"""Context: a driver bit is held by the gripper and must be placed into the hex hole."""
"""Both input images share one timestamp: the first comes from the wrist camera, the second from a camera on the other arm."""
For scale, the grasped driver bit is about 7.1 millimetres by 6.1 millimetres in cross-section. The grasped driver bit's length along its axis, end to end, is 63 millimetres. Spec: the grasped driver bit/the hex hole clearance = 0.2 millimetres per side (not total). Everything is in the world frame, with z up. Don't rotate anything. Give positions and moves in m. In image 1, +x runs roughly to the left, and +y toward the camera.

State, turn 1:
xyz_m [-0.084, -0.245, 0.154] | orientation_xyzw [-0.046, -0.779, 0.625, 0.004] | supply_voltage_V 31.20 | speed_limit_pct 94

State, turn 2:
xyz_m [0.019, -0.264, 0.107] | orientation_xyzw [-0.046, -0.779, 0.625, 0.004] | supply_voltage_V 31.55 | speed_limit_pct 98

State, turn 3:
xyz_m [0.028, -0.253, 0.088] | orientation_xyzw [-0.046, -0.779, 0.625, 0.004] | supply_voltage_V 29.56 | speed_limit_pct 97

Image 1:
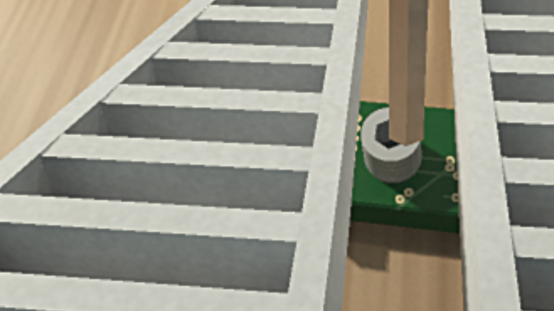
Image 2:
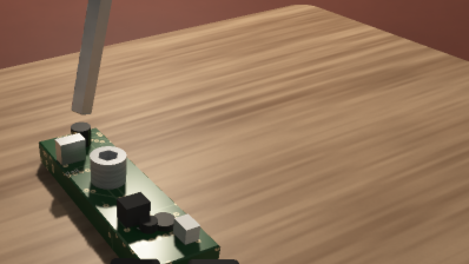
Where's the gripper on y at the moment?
-0.253 m
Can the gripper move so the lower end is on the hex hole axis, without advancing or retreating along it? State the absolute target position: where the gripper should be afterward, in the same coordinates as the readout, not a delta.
[0.031, -0.265, 0.088]
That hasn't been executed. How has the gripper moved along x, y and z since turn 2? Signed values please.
[0.009, 0.011, -0.019]
